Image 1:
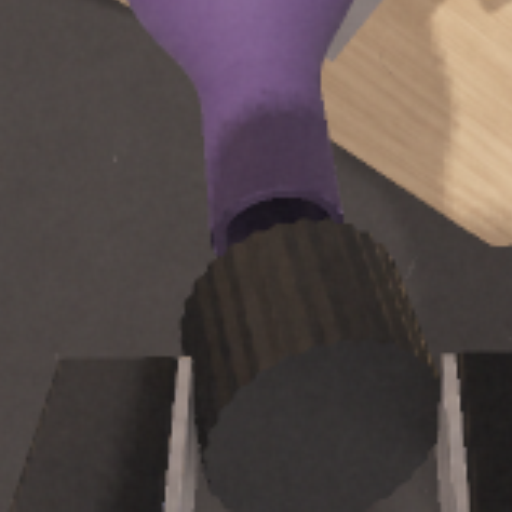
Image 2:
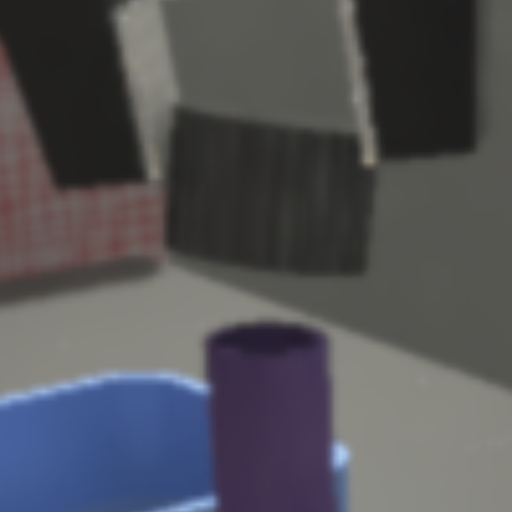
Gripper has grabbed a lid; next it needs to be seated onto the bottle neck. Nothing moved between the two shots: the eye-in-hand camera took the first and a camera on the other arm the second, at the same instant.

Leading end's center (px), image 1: (291, 309)
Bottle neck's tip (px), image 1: (278, 234)
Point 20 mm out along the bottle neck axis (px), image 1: (303, 440)
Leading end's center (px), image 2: (265, 258)
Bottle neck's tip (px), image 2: (266, 338)
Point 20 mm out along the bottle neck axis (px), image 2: (254, 134)
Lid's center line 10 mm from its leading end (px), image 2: (274, 154)
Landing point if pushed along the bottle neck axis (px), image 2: (270, 338)
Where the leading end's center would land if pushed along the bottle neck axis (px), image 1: (282, 233)

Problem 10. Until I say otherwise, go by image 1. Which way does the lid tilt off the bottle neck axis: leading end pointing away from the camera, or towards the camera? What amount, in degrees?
Away, 8.9°

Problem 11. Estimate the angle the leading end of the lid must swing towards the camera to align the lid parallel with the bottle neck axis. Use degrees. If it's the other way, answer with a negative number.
8.9

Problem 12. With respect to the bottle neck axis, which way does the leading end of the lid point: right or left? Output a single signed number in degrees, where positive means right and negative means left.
-6.5

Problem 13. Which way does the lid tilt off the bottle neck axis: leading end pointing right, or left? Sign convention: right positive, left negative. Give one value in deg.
-6.5
